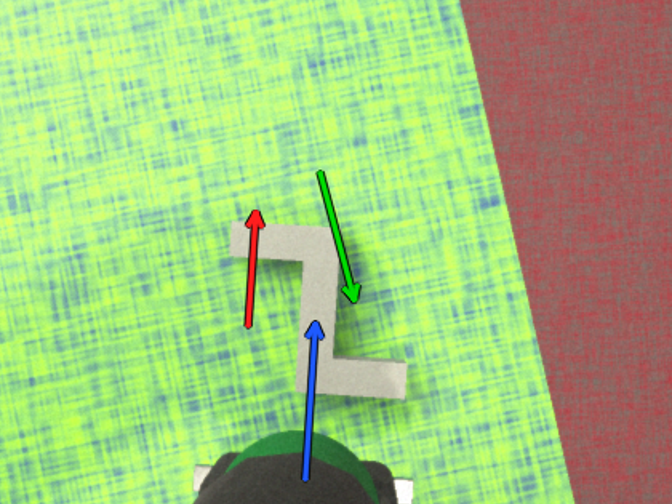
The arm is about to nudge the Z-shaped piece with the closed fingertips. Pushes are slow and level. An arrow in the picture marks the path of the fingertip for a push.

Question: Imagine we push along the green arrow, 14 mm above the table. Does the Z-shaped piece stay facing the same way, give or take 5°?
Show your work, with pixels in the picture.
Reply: The push goes from (320, 172) to (354, 299).
In the picture, it goes mostly down.
The center of mass is at (318, 308).
The push's line passes right of the center of mass.
Pushing down, right of the center of mass, turns it clockwise.
Answer: No
